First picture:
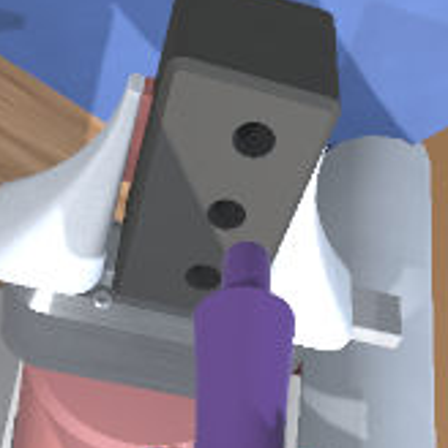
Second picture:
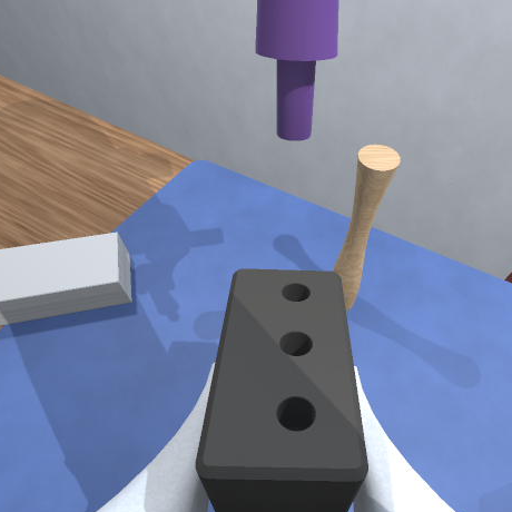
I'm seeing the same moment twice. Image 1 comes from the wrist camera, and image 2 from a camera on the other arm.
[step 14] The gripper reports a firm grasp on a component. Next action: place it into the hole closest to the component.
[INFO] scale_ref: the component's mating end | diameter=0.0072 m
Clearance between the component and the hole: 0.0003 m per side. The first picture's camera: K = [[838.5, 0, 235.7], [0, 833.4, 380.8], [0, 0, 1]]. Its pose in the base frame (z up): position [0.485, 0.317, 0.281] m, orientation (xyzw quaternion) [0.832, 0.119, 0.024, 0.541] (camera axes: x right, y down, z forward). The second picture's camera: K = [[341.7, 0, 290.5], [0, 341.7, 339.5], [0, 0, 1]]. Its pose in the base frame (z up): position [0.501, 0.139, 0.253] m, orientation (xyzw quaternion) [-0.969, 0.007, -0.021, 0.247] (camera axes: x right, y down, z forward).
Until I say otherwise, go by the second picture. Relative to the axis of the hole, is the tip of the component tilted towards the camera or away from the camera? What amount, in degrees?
0°
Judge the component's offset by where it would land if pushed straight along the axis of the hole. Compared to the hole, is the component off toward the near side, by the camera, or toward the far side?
Toward the far side, 5.6 mm.
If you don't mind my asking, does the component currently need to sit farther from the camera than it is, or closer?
closer
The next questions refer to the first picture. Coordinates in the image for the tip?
[246, 258]
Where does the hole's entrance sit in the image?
[253, 140]
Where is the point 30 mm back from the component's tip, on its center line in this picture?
[240, 418]
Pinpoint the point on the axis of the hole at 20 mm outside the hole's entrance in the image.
[251, 212]
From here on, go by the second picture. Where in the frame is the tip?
[293, 135]
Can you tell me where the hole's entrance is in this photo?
[296, 292]
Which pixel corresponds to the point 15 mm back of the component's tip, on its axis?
[296, 39]
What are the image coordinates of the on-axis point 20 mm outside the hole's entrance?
[299, 226]
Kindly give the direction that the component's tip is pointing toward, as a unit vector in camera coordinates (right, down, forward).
[-0.03, 0.67, 0.74]
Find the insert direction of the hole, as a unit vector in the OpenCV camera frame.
[-0.03, 0.67, 0.74]
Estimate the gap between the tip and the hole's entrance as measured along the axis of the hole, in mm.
37.3 mm
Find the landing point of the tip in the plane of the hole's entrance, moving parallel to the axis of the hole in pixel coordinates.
[289, 279]
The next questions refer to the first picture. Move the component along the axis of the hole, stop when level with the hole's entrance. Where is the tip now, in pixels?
[252, 112]
